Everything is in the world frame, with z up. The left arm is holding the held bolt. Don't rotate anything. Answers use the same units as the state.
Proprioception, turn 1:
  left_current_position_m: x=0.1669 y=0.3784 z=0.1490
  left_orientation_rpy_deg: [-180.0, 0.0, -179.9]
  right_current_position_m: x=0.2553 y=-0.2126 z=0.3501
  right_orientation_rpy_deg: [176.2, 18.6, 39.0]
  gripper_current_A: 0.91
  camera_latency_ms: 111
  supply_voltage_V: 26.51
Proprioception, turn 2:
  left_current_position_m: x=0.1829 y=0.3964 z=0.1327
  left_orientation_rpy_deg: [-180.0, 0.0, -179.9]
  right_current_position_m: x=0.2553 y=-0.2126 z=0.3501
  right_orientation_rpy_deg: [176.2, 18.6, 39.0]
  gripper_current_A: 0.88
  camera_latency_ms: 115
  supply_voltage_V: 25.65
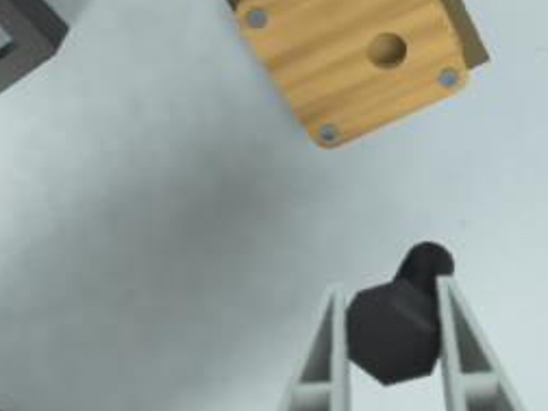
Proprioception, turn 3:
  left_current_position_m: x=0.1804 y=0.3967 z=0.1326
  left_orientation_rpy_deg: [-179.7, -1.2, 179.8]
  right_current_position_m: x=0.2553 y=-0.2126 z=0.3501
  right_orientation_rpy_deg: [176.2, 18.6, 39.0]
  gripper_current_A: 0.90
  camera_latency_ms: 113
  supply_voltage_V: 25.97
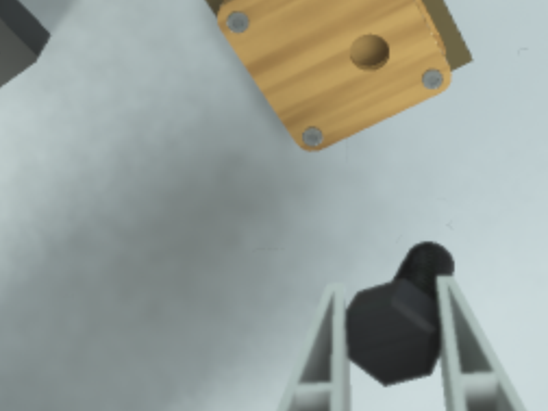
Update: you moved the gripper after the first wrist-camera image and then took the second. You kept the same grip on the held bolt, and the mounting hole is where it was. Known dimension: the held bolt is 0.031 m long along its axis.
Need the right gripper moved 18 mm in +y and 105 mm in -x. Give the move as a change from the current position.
x=-0.1050 y=0.0180 z=0.0000

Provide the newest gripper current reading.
0.90 A

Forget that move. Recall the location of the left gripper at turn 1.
x=0.1669 y=0.3784 z=0.1490
